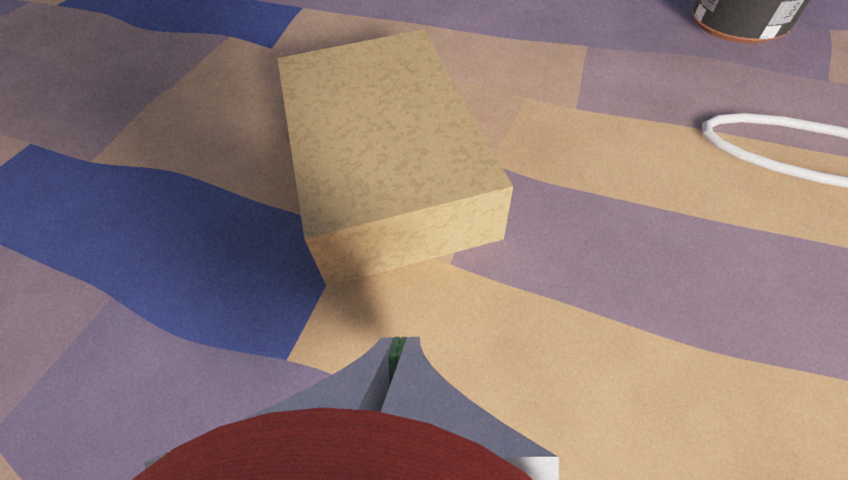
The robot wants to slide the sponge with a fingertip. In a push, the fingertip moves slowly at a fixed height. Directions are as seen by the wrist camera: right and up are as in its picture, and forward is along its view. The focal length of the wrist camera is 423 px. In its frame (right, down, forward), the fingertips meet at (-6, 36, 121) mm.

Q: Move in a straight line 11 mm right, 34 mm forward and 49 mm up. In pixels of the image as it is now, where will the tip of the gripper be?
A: (437, 204)

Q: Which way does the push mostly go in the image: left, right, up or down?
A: up

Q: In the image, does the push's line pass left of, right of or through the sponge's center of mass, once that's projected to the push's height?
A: Right of it

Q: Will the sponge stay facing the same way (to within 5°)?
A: No.
